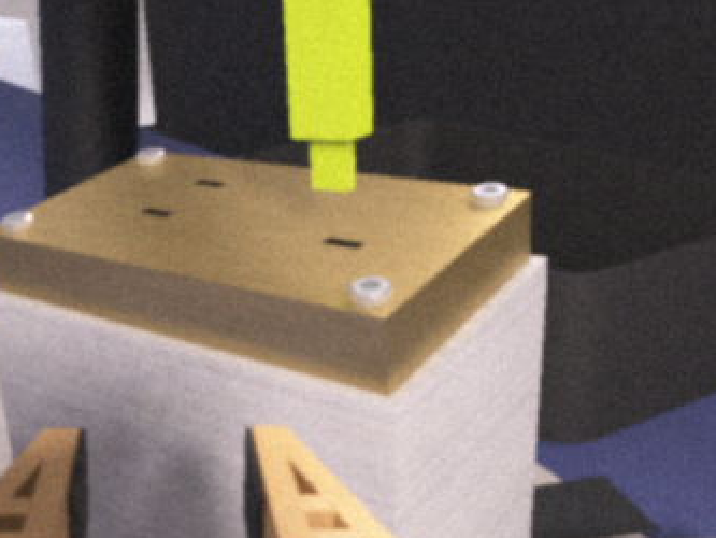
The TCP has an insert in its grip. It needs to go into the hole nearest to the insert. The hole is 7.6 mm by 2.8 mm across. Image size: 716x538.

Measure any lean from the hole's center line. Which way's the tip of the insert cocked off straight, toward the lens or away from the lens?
Toward

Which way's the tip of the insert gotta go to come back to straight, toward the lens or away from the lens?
Away

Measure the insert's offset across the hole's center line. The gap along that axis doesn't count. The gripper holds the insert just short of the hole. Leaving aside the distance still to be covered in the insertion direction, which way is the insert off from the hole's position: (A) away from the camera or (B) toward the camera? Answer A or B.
B

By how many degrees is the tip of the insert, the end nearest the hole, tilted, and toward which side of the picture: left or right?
2° to the left

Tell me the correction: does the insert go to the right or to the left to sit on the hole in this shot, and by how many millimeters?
To the right, 0.8 millimeters
